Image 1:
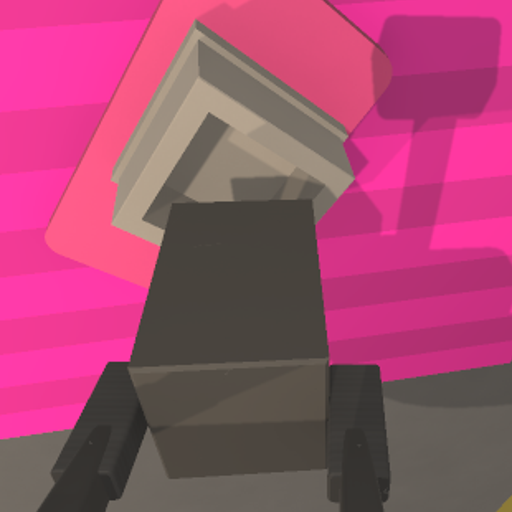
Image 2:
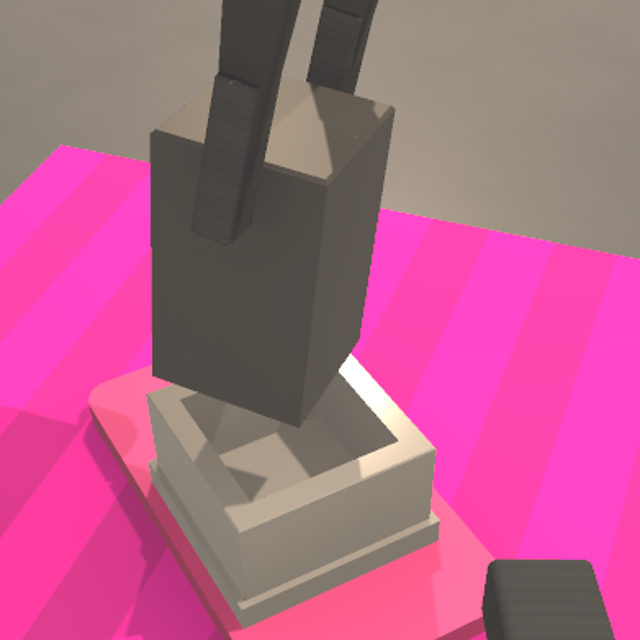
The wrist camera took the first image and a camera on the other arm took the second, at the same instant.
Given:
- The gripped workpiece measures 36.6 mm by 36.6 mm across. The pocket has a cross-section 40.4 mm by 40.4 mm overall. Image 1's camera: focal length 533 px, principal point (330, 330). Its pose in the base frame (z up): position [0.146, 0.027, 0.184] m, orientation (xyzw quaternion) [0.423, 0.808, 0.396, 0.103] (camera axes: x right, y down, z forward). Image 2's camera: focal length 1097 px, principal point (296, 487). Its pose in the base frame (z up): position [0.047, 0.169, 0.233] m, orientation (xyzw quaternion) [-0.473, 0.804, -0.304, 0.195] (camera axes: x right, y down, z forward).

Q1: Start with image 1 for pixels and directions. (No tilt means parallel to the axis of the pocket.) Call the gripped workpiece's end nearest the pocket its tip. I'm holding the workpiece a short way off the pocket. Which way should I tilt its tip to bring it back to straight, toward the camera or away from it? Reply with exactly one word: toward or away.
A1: toward
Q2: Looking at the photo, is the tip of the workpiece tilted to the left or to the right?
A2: To the right.
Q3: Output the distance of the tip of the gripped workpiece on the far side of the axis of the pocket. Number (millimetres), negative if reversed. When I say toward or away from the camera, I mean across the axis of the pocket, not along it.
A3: +5.2
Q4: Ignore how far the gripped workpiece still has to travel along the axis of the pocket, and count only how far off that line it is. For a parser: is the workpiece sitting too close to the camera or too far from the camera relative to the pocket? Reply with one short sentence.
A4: It is too far from the camera.
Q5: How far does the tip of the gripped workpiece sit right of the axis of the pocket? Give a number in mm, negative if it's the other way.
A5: +2.8
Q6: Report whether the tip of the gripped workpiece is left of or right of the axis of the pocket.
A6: Right
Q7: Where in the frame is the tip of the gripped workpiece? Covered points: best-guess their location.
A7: (249, 256)
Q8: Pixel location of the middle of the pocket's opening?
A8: (234, 202)
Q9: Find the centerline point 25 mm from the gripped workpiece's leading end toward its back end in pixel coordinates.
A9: (246, 313)
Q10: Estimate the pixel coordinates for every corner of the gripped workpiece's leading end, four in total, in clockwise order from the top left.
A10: (176, 204), (309, 200), (311, 301), (197, 305)
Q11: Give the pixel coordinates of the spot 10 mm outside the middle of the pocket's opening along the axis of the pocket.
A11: (236, 221)
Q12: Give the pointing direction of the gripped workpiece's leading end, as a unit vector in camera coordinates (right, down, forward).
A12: [-0.08, -0.68, 0.73]
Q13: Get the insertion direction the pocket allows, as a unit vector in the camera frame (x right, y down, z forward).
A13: [-0.17, -0.73, 0.66]
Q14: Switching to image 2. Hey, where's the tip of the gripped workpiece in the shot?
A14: (258, 360)
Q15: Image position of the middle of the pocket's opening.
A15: (286, 419)
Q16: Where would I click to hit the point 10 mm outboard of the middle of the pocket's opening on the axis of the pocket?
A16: (285, 390)
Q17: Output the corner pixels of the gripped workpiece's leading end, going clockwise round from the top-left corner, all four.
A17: (225, 300), (354, 343), (297, 427), (157, 377)
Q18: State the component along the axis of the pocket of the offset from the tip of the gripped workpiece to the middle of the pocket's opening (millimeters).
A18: 20.1
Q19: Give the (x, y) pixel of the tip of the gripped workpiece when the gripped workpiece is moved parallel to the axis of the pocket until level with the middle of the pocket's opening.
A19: (263, 421)
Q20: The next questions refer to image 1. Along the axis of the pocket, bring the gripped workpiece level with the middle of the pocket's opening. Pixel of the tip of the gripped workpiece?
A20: (245, 215)
